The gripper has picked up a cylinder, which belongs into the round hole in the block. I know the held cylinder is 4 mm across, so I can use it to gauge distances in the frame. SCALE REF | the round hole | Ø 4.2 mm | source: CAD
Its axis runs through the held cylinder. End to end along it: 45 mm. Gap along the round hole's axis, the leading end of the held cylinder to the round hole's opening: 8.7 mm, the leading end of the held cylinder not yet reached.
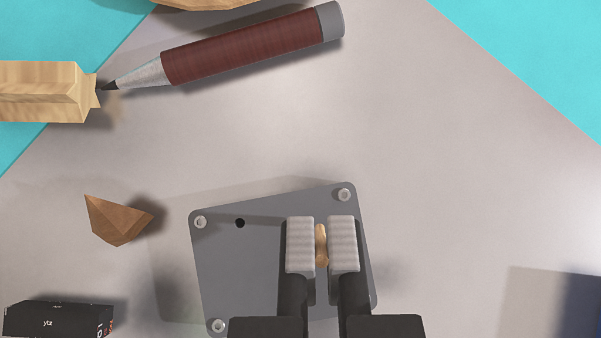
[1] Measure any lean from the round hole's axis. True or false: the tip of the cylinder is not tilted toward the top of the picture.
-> False

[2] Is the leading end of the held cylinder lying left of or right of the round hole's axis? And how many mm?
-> 34.0 mm right

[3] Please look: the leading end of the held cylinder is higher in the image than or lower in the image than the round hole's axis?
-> lower

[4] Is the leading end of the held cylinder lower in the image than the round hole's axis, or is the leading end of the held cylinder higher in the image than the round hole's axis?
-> lower

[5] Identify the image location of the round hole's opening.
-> x=239, y=223

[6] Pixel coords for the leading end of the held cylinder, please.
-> x=319, y=228

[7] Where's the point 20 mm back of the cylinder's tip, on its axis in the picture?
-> x=320, y=240

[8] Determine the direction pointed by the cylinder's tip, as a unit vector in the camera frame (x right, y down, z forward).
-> [0.03, -0.07, 1.00]

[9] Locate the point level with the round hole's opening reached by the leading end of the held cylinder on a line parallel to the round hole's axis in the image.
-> x=319, y=226

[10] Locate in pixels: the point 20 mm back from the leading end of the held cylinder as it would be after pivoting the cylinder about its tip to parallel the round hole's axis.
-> x=320, y=234
